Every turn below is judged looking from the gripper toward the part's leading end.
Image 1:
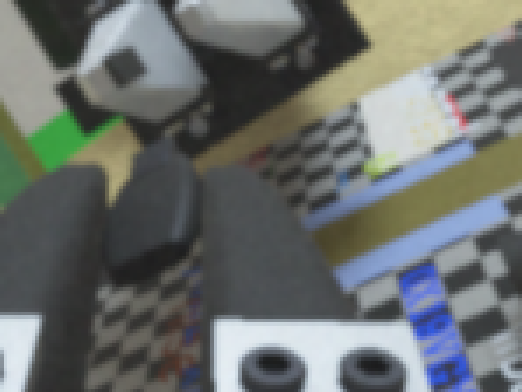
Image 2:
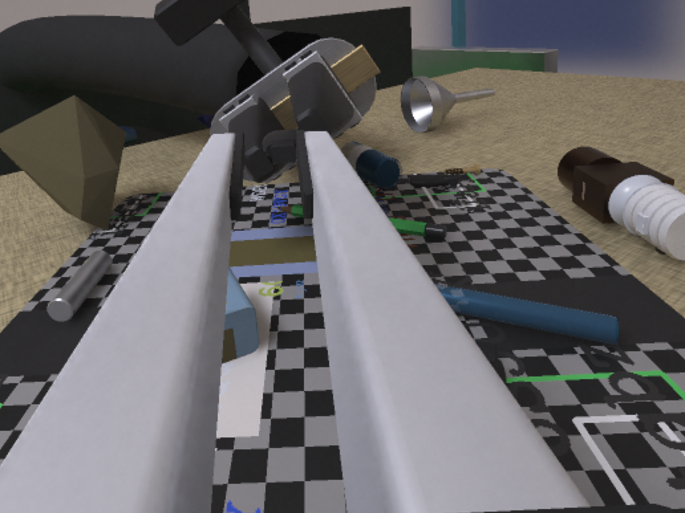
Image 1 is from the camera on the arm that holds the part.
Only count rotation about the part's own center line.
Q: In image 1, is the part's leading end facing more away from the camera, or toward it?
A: away

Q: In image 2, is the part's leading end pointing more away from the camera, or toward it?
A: toward

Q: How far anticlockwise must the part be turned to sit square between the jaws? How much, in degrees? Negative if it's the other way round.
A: -30
